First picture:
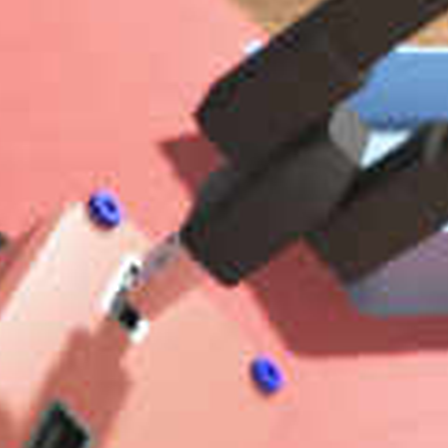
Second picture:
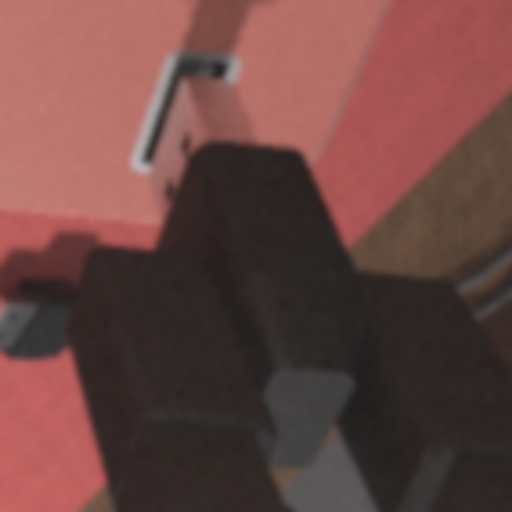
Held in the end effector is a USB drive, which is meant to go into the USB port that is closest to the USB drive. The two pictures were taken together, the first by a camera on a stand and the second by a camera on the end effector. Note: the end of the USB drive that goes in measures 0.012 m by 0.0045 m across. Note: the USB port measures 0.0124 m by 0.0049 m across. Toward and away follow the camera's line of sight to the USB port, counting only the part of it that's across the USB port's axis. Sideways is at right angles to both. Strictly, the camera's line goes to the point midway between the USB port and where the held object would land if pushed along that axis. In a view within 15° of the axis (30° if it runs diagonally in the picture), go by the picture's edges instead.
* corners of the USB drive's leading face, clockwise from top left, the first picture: [145, 252], [169, 277], [147, 324], [121, 298]
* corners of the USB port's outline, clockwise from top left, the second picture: [176, 57], [231, 62], [191, 168], [139, 163]
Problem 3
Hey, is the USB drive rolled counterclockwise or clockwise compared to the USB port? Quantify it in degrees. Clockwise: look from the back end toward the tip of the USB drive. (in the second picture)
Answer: 0.0°
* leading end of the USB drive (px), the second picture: [188, 130]
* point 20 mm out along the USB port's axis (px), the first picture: [249, 209]
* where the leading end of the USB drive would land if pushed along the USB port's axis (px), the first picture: [133, 297]
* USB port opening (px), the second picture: [184, 114]
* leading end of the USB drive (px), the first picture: [146, 287]
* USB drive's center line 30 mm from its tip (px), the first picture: [324, 151]
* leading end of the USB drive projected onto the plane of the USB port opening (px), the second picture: [183, 115]
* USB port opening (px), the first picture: [133, 297]
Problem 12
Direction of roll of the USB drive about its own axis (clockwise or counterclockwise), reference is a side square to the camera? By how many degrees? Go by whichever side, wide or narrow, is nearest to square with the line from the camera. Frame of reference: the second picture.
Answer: clockwise, 30.3°
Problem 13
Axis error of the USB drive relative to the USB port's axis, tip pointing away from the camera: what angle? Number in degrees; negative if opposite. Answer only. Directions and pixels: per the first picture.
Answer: 0.0
